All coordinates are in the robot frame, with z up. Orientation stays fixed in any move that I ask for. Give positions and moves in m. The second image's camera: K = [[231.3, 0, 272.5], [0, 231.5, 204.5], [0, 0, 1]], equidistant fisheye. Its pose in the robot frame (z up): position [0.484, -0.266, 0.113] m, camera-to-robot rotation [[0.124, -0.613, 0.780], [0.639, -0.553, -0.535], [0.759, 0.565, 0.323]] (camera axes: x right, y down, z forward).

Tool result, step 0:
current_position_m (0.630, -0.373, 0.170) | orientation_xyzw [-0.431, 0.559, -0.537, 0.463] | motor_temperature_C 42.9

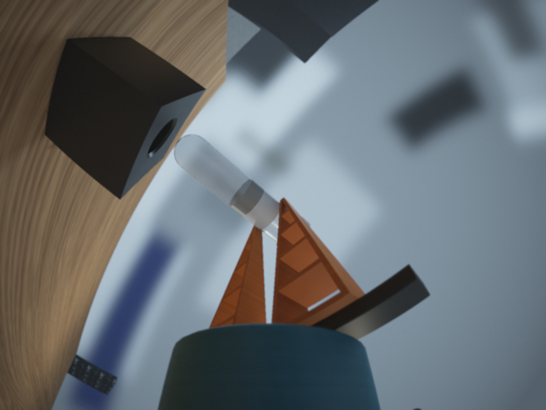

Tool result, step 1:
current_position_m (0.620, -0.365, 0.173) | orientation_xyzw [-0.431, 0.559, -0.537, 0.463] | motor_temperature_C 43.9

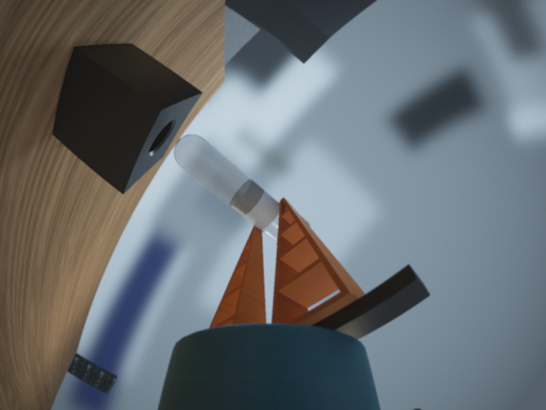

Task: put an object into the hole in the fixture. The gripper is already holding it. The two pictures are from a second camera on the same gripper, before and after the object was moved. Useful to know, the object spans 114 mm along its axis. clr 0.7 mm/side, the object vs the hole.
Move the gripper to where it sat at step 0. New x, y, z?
(0.630, -0.373, 0.170)

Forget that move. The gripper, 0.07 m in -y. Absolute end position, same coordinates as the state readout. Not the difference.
(0.620, -0.435, 0.173)
